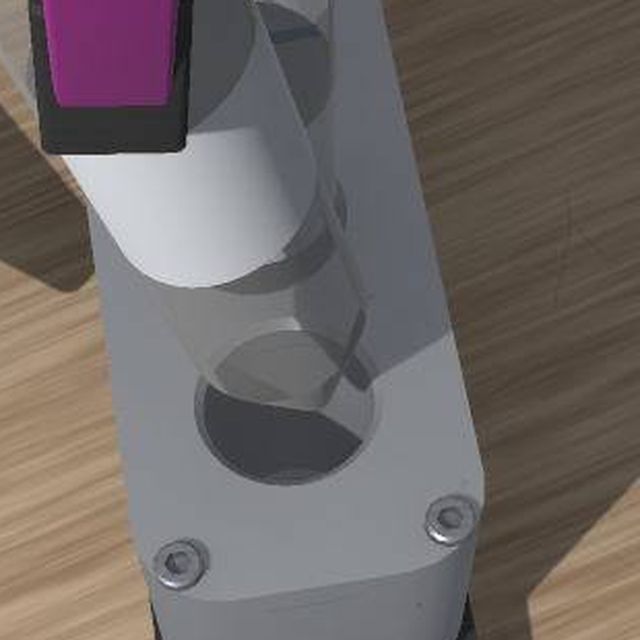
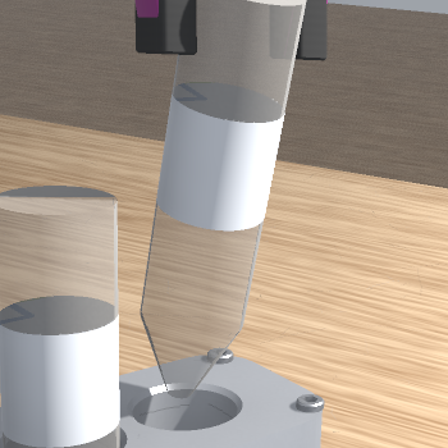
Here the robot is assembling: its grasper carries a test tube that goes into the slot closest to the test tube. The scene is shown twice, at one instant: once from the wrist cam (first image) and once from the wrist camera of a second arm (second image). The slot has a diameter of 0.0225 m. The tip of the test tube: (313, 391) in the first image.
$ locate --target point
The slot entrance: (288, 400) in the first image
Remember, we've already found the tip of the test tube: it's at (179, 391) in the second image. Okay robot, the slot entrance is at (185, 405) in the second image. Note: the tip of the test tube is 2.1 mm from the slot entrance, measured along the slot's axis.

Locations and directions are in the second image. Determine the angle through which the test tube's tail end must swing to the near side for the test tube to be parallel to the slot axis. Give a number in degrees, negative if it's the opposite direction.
-10

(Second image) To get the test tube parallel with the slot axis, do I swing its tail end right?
No

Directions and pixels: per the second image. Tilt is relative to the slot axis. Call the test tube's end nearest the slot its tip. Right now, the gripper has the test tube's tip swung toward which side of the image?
Left

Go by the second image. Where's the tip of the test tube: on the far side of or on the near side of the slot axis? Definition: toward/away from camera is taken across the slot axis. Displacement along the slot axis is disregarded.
Far side

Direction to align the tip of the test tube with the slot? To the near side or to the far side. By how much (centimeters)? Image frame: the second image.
0.30 cm to the near side
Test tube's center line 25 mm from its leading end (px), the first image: (264, 294)
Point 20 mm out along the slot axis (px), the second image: (186, 321)
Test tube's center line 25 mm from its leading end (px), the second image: (196, 295)
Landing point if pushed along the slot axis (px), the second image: (179, 399)
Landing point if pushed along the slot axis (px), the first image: (313, 399)

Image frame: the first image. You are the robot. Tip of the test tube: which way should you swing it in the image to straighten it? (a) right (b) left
b
